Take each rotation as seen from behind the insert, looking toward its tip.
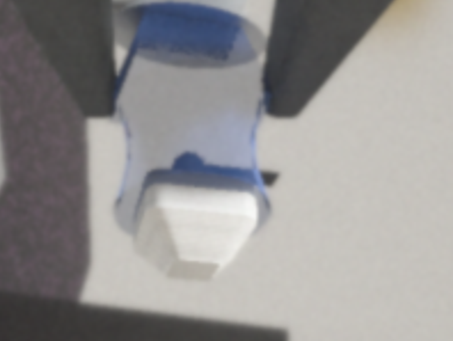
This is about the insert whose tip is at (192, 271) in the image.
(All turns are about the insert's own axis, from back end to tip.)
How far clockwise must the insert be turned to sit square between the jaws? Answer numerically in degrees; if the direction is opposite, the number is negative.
10
